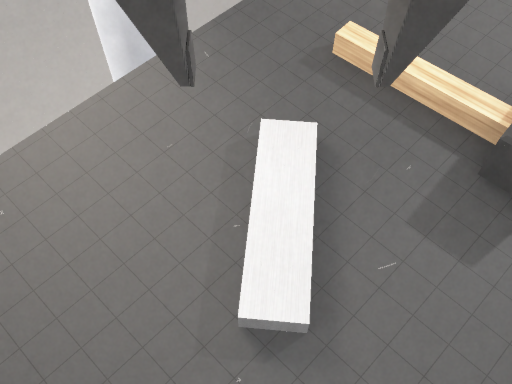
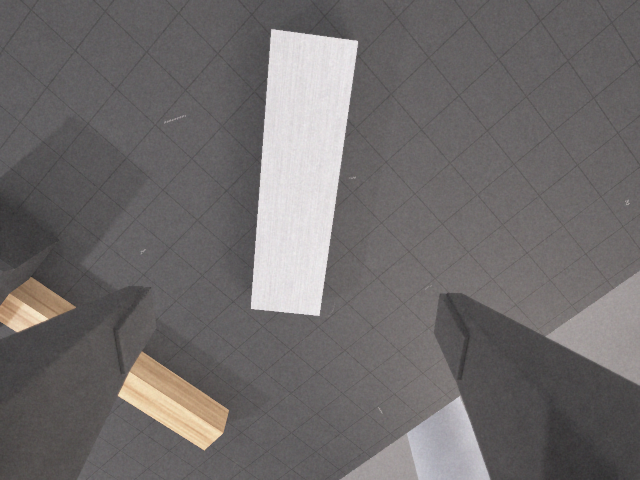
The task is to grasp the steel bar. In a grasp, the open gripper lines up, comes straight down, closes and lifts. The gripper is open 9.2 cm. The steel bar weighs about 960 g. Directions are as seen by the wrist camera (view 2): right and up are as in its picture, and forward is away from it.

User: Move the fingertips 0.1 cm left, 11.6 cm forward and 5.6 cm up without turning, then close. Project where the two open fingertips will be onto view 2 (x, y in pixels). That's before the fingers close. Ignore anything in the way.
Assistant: (227, 182) and (381, 186)

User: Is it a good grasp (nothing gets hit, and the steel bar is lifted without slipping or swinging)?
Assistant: Yes.

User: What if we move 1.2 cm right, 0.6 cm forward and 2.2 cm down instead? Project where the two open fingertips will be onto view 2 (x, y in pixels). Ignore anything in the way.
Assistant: (196, 369) and (466, 374)

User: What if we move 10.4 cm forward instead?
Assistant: (224, 278) and (387, 282)

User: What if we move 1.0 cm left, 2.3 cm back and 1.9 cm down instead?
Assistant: (83, 389) and (421, 395)

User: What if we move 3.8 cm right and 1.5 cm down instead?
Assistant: (271, 355) and (552, 360)

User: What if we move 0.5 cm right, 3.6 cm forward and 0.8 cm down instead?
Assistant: (199, 313) and (423, 318)

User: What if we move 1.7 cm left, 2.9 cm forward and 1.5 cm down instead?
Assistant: (138, 332) and (372, 337)

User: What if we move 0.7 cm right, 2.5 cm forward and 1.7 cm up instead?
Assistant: (197, 253) and (436, 258)
